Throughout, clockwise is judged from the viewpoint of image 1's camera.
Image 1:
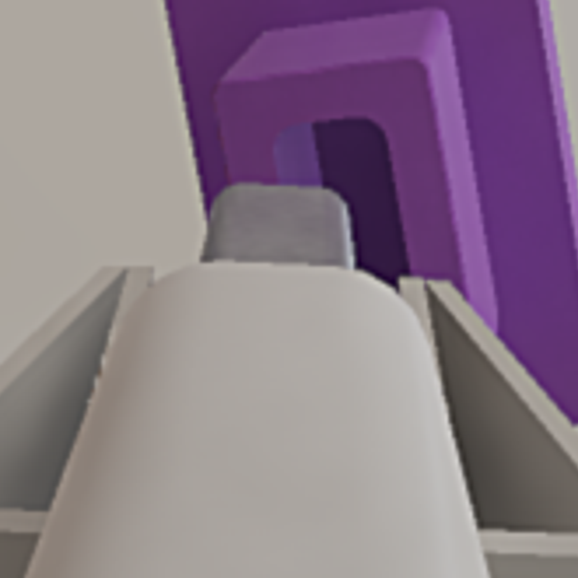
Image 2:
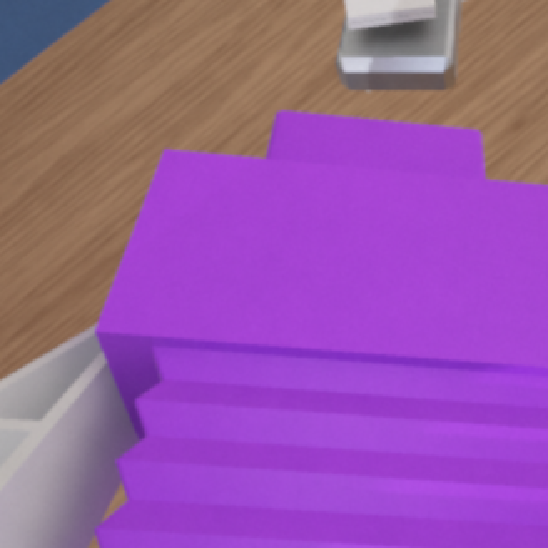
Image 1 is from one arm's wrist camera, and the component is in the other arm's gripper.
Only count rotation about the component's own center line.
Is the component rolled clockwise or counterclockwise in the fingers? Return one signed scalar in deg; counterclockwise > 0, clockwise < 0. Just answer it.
2
